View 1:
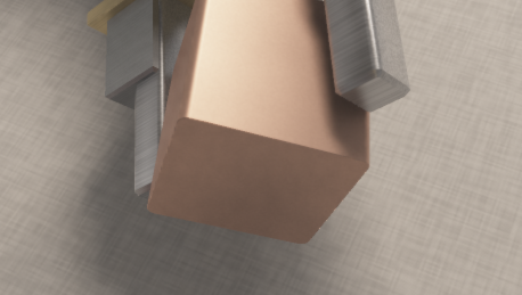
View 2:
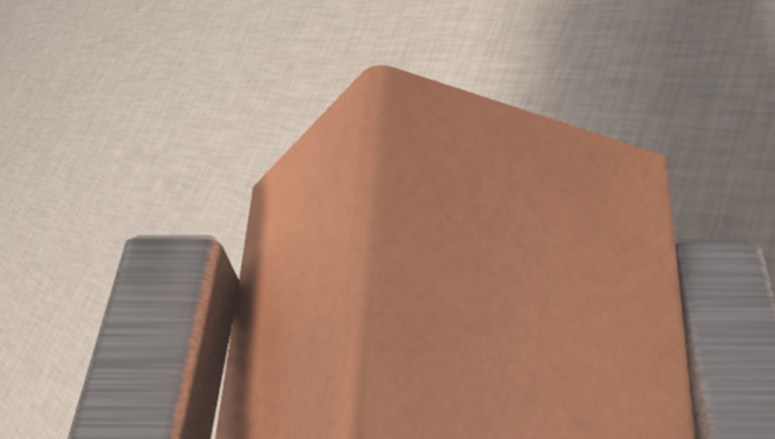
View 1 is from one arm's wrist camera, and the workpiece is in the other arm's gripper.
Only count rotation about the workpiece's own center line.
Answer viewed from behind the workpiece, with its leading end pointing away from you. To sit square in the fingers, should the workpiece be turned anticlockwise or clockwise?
anticlockwise

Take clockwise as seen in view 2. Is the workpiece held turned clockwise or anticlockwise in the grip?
clockwise

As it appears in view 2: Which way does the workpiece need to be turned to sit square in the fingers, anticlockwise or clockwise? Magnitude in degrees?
30° anticlockwise
